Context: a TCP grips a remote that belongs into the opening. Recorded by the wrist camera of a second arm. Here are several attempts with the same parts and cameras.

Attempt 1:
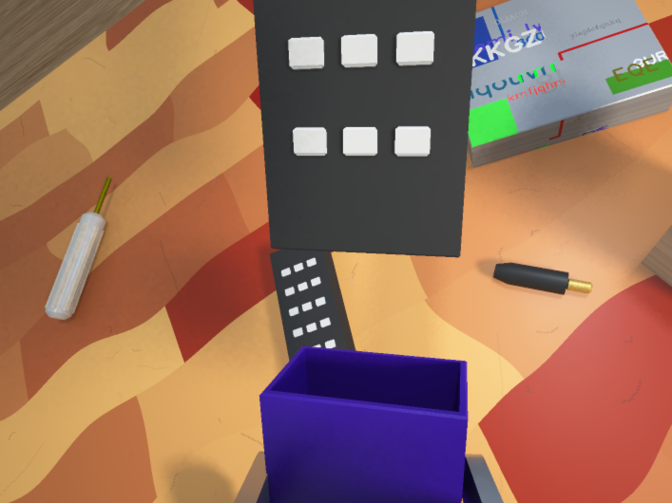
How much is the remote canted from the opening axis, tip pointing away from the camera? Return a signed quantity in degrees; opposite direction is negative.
0
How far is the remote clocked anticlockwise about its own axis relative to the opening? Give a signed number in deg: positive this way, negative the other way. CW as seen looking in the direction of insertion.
0
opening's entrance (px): [371, 375]

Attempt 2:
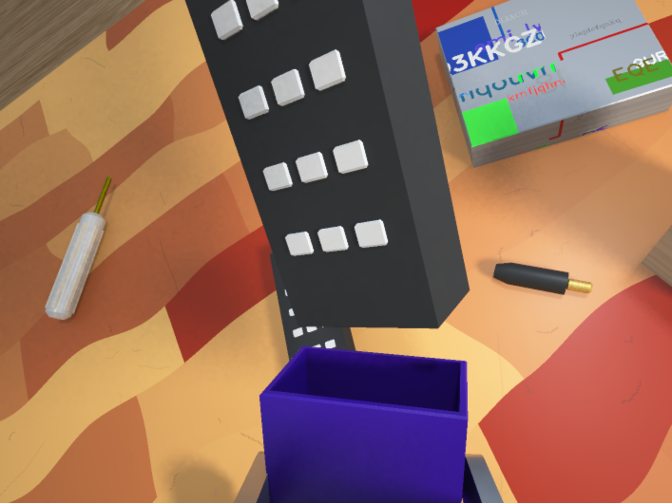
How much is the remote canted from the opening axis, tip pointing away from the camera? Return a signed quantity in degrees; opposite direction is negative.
+1
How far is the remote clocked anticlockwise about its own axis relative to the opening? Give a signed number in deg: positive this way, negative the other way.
-20
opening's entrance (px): [371, 375]

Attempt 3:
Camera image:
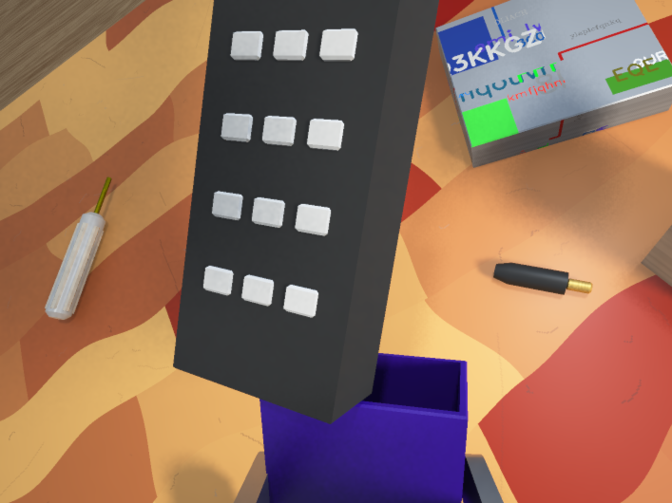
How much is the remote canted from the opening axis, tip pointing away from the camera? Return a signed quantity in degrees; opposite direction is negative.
-8
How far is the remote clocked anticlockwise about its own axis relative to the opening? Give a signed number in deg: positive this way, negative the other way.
-12
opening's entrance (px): [371, 375]

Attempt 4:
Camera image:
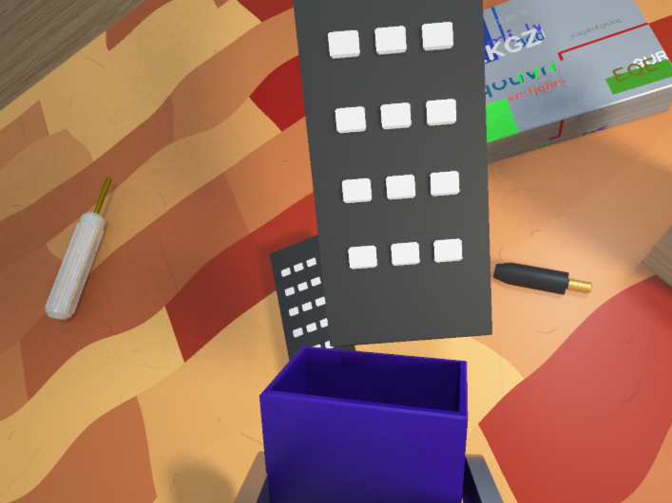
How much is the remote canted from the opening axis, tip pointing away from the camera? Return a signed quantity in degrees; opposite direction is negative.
-6
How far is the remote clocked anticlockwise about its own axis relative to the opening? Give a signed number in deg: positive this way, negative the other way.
+11
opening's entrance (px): [371, 375]

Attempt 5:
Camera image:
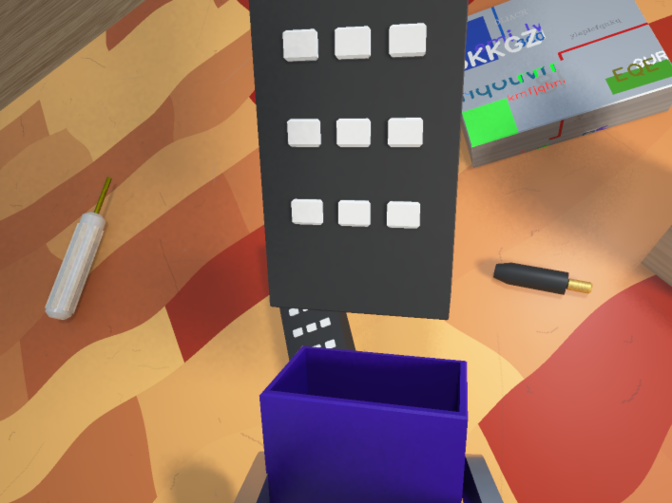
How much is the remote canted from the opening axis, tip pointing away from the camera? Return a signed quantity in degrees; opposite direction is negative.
-1
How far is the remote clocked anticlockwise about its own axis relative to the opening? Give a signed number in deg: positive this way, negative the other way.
0
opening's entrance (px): [371, 375]
